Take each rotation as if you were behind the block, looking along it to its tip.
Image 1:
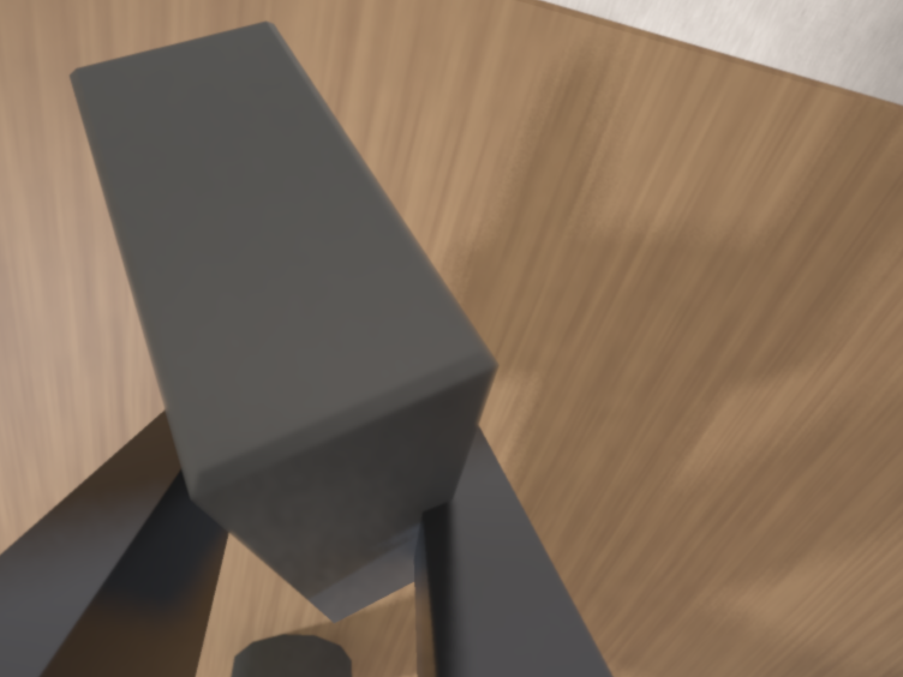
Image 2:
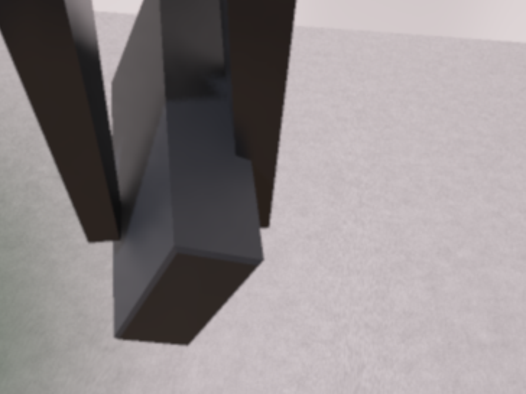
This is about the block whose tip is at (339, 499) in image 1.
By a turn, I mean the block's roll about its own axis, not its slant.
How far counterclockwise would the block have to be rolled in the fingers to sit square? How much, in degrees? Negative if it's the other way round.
-26
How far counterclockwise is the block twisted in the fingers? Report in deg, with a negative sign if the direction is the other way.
26
